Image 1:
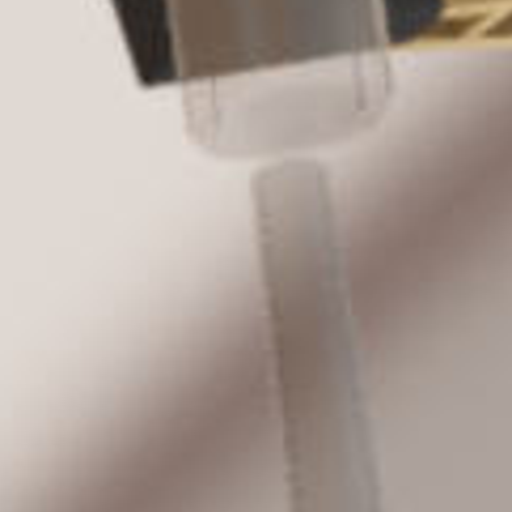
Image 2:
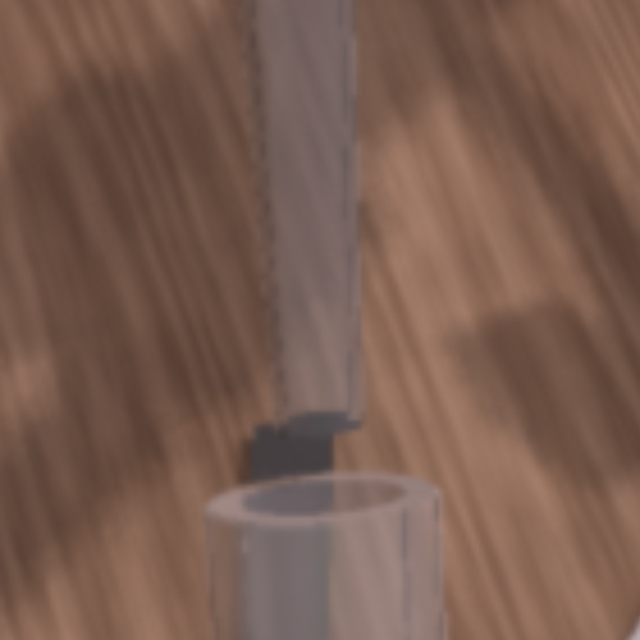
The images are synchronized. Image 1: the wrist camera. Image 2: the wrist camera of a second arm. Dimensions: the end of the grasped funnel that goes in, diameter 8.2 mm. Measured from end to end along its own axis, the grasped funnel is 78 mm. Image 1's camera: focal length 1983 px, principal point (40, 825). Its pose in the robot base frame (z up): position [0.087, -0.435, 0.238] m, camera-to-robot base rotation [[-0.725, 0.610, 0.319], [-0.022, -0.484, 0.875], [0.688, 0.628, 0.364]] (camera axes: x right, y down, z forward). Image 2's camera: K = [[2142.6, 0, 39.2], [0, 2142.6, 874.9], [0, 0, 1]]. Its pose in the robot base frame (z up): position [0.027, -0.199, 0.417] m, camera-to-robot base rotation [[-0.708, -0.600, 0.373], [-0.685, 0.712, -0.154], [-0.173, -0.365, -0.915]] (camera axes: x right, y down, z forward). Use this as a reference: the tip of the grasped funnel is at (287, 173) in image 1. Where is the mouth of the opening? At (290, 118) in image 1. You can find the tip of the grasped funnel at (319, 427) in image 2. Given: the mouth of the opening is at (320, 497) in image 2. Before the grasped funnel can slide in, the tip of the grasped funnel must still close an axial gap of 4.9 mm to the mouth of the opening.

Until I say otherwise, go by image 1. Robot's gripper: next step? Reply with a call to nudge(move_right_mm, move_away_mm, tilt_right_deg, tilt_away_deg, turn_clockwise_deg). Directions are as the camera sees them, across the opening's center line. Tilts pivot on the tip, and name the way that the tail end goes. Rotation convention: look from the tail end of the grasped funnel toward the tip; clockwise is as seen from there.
nudge(0.9, 1.0, 0, 0, 0)
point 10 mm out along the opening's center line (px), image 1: (306, 234)
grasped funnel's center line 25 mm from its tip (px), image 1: (330, 465)
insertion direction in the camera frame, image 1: [-0.13, -0.99, 0.06]
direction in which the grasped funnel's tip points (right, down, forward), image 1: [-0.14, -0.99, 0.06]
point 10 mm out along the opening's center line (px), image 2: (314, 362)
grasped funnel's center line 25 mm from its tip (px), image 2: (300, 72)
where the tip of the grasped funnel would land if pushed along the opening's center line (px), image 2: (322, 493)
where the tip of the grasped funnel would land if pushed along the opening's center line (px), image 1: (279, 116)
